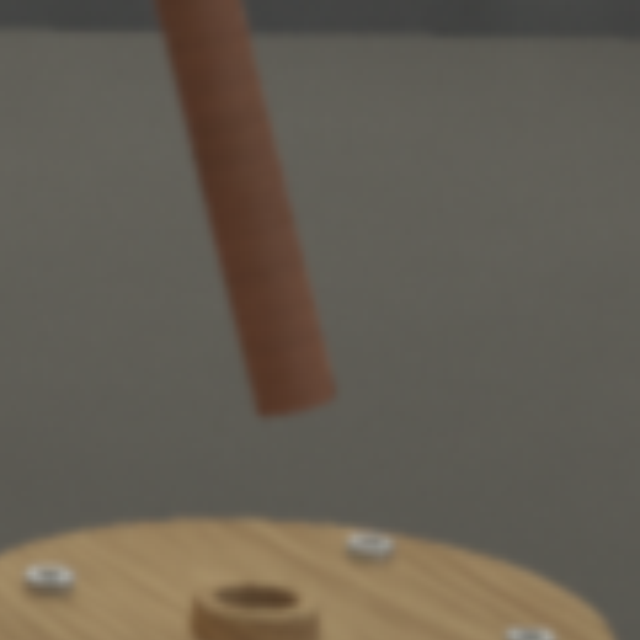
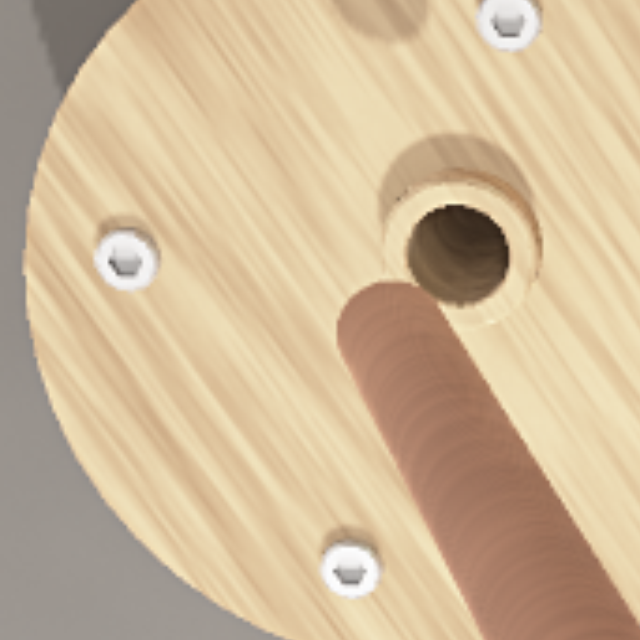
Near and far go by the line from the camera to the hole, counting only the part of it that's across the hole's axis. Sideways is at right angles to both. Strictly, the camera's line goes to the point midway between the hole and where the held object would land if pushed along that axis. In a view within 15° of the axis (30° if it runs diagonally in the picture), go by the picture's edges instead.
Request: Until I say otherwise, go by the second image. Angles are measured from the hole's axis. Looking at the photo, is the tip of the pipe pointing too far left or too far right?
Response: It's pointing too far left.

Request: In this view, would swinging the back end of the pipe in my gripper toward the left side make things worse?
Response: No

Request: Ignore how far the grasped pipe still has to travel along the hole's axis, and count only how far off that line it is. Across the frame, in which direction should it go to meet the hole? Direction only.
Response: right

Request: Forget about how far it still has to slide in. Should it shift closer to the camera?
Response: Yes
